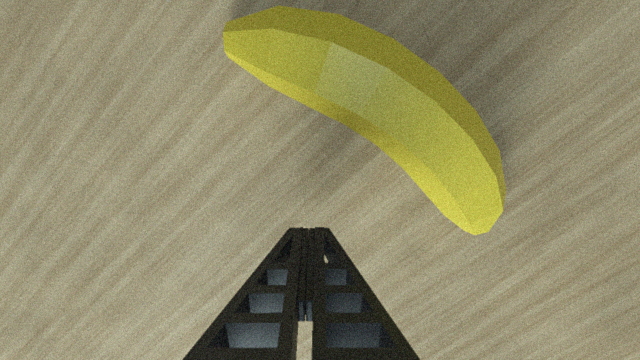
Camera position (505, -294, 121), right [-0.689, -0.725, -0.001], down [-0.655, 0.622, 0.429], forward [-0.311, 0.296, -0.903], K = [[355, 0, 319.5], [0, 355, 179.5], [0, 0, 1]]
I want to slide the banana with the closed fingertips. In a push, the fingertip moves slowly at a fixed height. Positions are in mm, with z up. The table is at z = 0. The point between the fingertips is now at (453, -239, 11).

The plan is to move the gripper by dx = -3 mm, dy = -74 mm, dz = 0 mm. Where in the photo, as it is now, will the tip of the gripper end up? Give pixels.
(485, 107)

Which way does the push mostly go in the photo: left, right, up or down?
right

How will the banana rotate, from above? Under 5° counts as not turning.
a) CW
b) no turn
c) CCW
c
